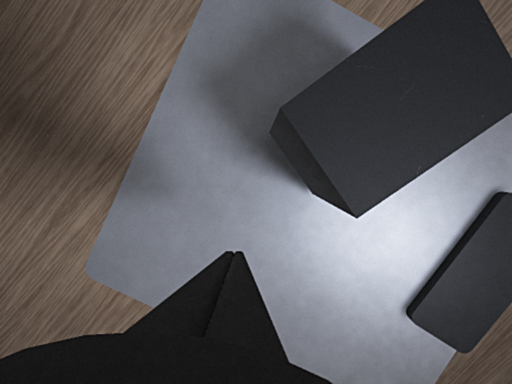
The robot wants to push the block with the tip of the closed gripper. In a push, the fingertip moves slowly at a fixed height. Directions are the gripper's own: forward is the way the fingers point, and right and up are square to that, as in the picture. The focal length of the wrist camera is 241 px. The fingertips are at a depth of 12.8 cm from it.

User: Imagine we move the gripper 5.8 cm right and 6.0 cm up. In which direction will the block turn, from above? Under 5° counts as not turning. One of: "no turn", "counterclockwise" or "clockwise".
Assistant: no turn
